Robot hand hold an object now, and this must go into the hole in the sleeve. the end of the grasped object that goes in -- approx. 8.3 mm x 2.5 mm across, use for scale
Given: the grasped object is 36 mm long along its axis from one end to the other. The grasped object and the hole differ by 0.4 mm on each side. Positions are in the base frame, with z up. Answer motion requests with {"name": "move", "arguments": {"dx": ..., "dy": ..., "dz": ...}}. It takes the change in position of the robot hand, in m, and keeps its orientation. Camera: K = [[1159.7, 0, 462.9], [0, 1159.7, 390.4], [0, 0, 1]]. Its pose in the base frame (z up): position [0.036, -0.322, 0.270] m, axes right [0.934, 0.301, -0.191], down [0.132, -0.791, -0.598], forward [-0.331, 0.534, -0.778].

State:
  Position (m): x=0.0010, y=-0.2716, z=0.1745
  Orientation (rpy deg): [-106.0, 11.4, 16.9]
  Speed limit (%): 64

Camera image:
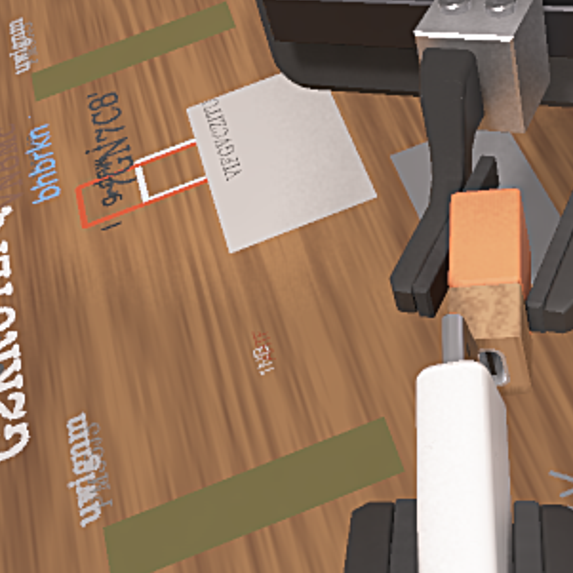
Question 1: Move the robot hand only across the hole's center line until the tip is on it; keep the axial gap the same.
{"name": "move", "arguments": {"dx": -0.0027, "dy": 0.0038, "dz": -0.0271}}
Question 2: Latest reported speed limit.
64%
